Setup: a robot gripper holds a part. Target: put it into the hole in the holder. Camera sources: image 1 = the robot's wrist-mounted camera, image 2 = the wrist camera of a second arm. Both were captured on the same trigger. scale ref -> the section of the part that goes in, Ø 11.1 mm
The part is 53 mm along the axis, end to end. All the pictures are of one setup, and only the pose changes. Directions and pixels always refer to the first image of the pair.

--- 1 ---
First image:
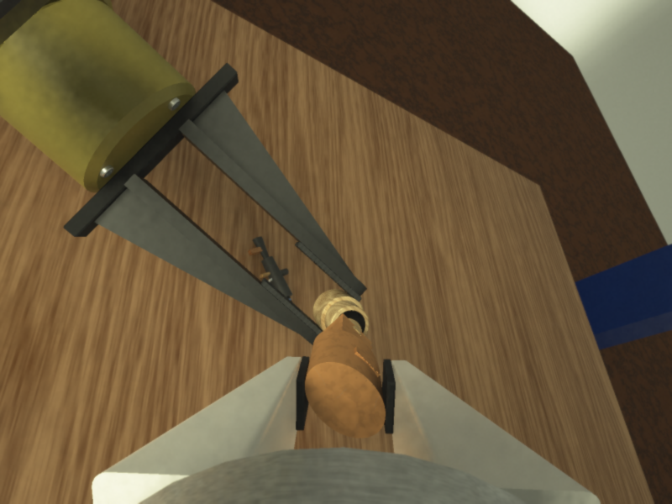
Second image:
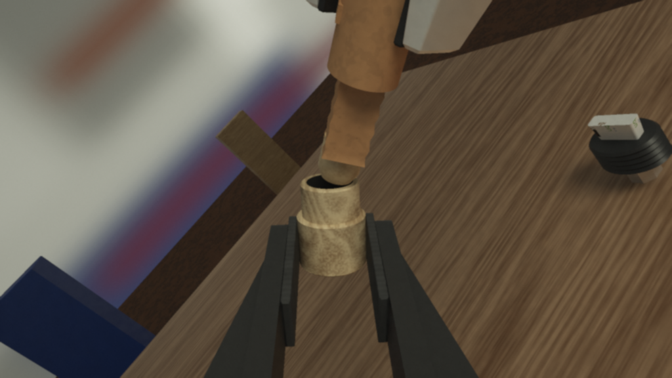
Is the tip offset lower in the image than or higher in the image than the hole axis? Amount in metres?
Lower, 0.0009 m
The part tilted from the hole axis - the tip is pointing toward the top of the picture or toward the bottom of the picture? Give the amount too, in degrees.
Up, 2°

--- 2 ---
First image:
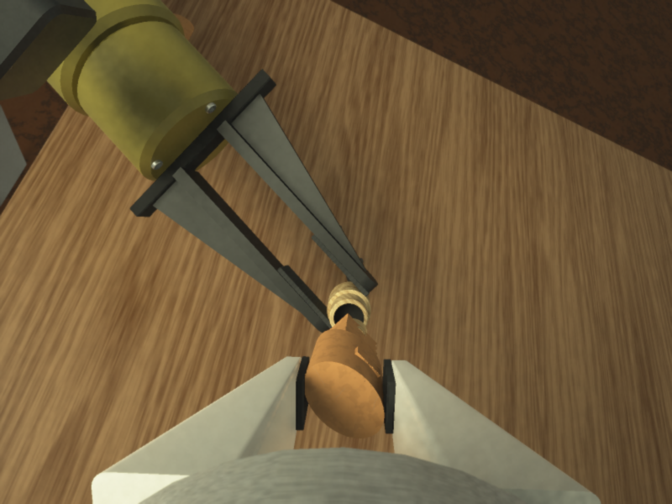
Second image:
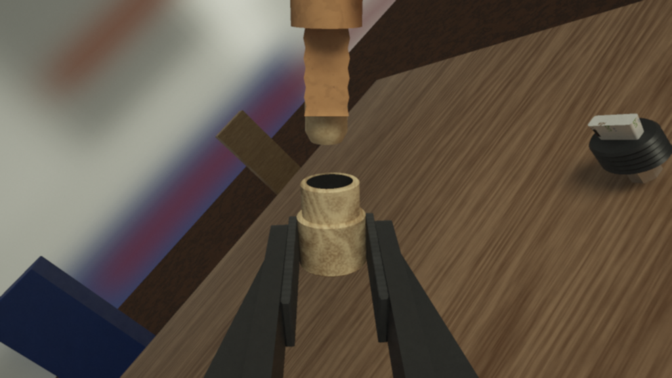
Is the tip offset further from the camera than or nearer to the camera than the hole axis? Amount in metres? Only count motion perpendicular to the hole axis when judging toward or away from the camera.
Further, 0.0011 m
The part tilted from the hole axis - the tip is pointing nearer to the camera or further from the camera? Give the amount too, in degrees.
Nearer, 1°
